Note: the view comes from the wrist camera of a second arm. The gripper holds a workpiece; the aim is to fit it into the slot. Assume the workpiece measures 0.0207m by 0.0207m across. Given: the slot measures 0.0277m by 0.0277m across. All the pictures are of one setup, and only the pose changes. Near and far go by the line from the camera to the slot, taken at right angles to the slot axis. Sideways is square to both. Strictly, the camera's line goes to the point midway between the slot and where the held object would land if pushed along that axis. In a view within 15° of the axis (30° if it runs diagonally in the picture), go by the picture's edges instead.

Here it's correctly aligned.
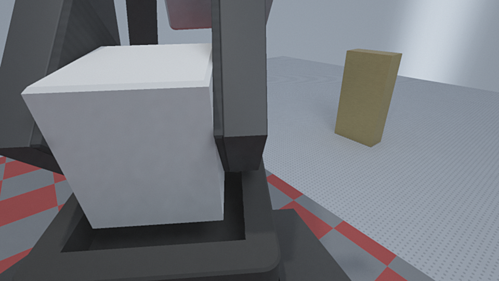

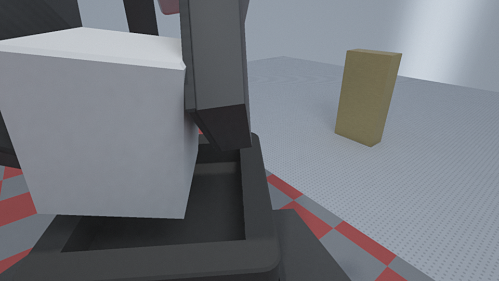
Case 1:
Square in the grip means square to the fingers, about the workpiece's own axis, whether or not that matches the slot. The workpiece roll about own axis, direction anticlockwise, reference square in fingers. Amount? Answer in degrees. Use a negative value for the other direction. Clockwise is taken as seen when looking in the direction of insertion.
1
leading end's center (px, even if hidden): (135, 177)
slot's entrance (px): (171, 183)
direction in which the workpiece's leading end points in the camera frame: [-0.12, 0.88, 0.46]

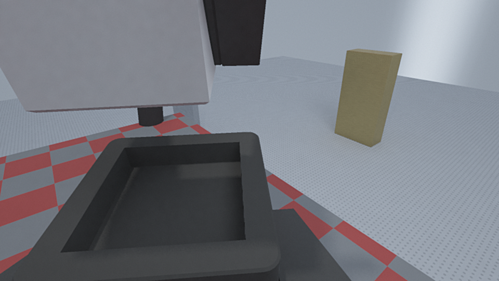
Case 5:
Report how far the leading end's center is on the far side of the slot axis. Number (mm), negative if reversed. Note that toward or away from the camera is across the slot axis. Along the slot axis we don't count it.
-0.7
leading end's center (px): (145, 79)
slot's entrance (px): (171, 183)
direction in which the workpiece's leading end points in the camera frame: [0.03, 0.83, 0.55]

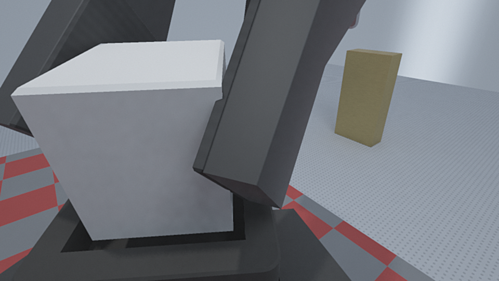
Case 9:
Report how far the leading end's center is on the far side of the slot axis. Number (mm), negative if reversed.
-3.4
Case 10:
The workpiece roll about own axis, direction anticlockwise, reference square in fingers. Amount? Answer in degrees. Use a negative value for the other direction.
24
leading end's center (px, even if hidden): (176, 189)
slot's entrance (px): (171, 183)
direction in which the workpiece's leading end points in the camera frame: [0.02, 0.84, 0.54]

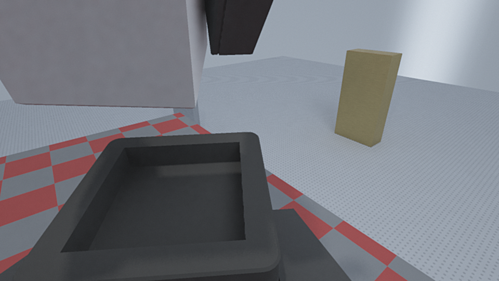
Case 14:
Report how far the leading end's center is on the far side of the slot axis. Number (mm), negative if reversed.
1.4
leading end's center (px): (133, 70)
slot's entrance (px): (171, 183)
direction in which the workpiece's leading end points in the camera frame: [-0.06, 0.75, 0.66]

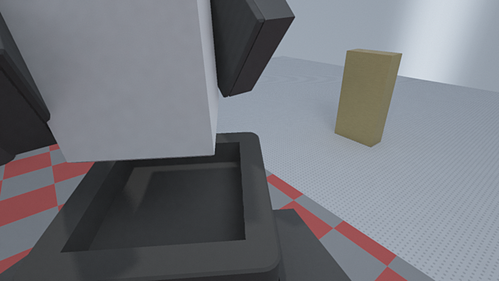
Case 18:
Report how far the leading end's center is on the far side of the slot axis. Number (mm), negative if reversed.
2.2
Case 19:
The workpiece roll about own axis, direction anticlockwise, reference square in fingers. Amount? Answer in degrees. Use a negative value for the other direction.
-30
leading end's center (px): (159, 126)
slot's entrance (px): (171, 183)
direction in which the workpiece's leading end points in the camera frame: [0.02, 0.84, 0.54]
